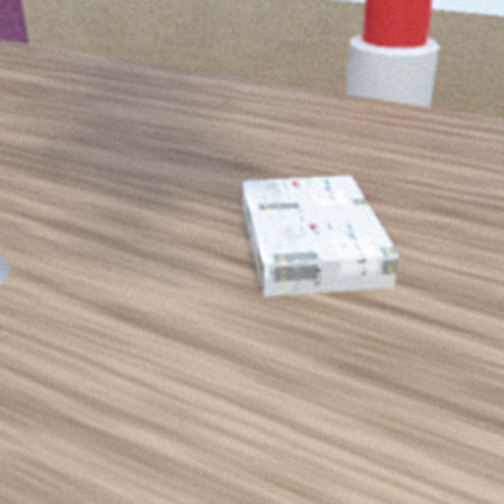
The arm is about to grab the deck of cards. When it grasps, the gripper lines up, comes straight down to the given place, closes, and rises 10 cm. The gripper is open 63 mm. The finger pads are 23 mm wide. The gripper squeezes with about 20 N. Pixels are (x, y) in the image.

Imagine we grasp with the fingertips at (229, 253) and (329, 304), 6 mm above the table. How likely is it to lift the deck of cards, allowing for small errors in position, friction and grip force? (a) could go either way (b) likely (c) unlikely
c
